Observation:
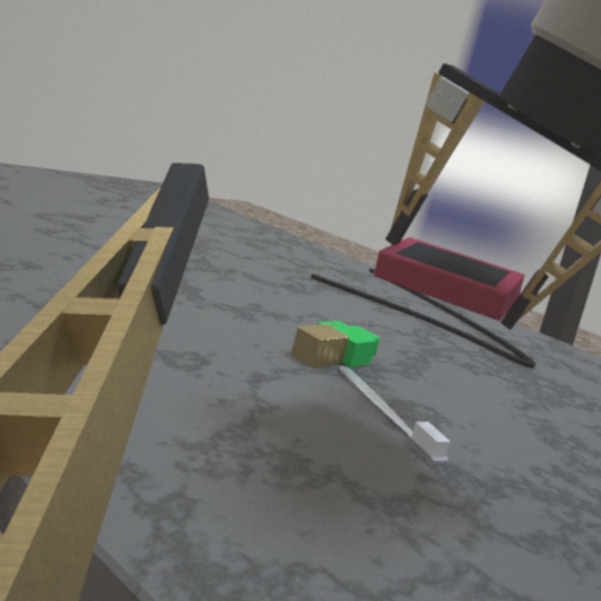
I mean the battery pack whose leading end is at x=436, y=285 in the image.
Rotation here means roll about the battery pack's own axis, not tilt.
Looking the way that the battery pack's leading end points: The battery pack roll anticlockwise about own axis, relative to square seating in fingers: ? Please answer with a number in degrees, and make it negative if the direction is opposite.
-18

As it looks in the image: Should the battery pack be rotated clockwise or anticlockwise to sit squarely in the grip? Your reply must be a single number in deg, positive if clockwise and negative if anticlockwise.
18

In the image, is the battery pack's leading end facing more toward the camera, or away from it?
Toward

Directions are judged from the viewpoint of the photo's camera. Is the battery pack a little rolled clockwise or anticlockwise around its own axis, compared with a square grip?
Anticlockwise
